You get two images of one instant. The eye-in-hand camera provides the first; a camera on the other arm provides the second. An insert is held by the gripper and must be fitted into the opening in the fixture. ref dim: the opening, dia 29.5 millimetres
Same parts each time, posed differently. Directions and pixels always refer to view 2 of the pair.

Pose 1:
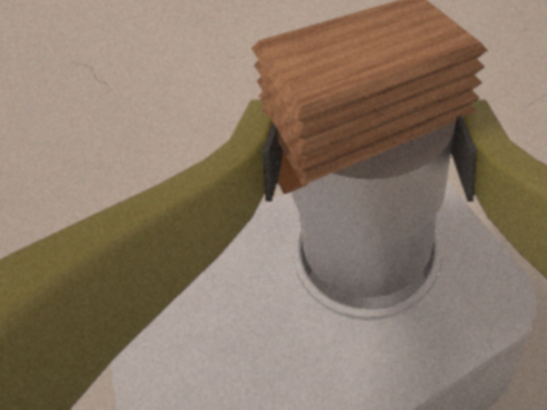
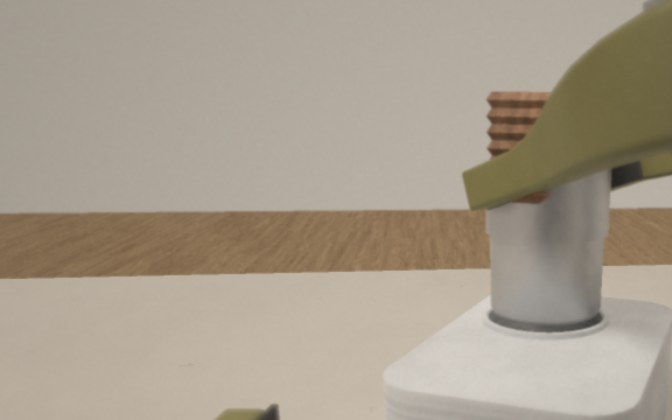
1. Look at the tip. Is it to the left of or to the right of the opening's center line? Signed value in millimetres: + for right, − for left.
0.0

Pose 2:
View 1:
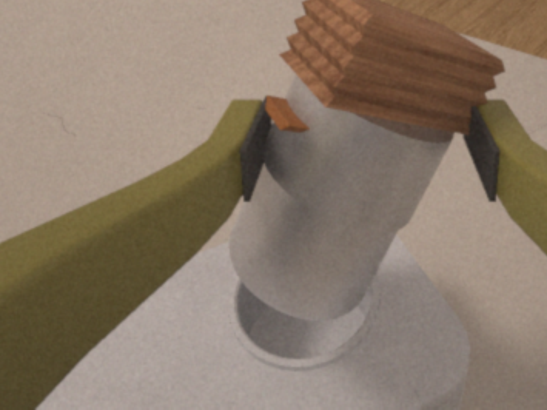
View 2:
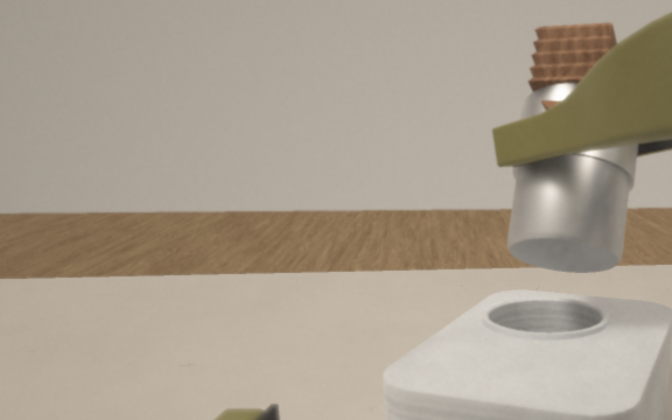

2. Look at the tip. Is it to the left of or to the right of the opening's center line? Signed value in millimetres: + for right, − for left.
+4.3

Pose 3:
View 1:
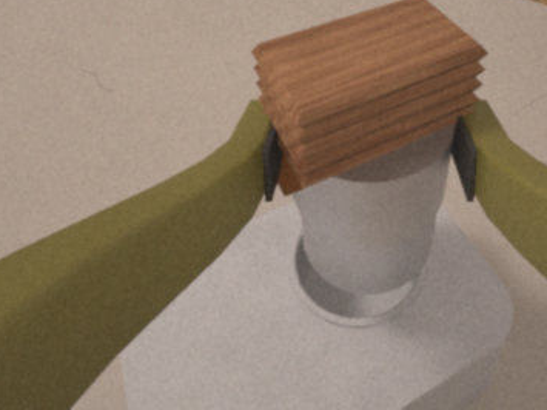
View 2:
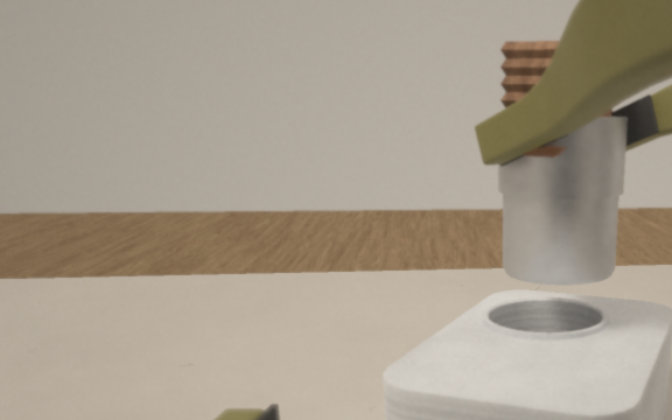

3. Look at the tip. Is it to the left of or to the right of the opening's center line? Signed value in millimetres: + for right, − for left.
+3.1

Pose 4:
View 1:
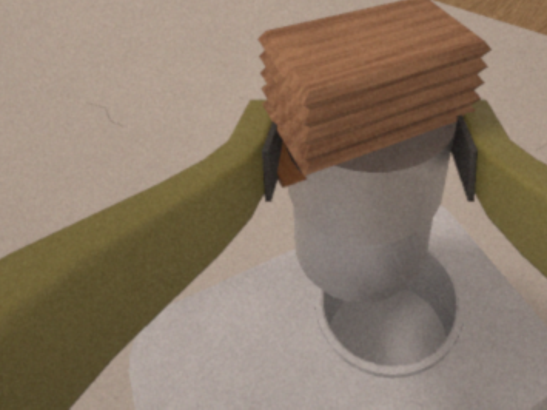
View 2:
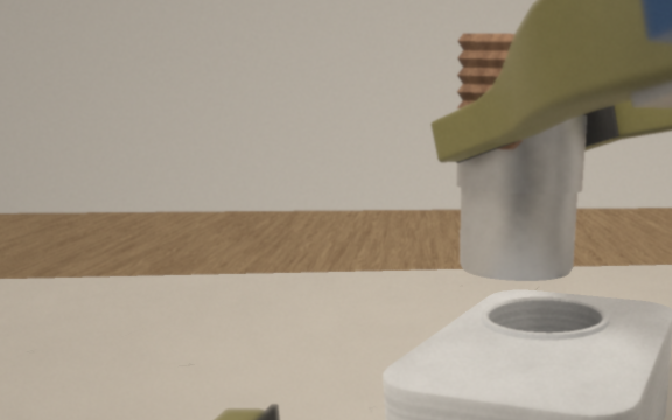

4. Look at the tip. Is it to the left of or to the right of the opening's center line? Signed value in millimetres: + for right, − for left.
-7.5

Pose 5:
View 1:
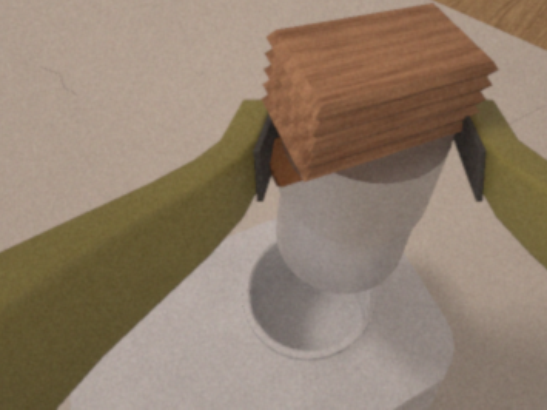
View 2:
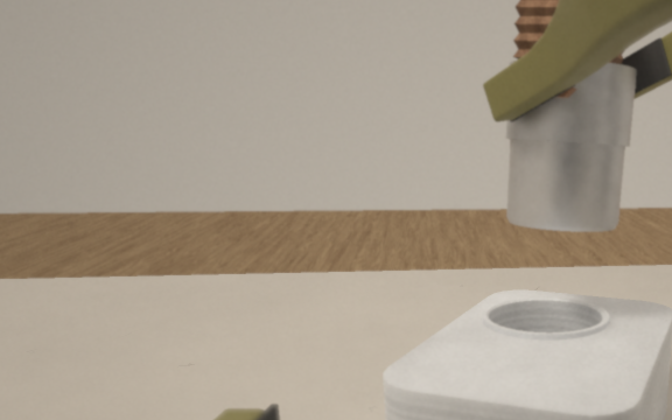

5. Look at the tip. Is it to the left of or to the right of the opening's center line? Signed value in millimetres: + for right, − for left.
+3.7
